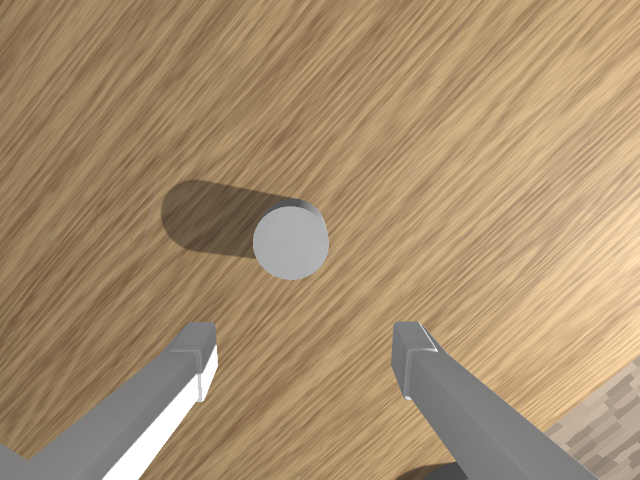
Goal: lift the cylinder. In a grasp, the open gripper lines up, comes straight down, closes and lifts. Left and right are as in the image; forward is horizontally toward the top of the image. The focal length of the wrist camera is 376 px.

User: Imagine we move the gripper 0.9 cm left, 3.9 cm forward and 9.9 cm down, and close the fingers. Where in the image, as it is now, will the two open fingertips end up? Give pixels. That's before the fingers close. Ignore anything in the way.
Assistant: [235, 200] and [343, 201]

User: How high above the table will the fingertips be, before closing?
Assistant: 2.2 cm

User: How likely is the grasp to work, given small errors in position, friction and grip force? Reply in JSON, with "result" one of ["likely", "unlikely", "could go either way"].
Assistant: {"result": "unlikely"}

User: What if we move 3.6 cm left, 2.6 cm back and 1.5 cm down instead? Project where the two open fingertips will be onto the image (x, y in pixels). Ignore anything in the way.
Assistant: [143, 383] and [297, 382]

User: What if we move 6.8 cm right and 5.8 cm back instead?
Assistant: [395, 470] and [549, 467]
